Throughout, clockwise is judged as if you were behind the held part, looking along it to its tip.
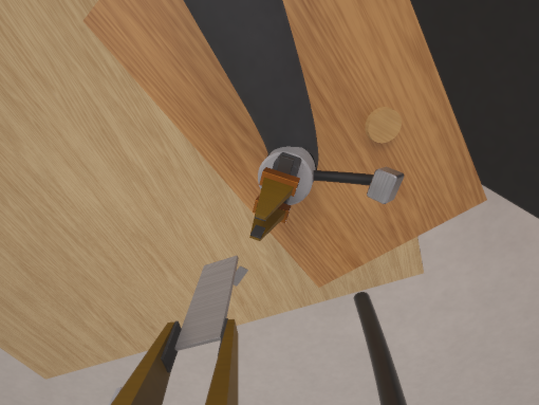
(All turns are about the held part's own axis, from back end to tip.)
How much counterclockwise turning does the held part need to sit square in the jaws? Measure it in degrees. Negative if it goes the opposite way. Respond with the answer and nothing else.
-16
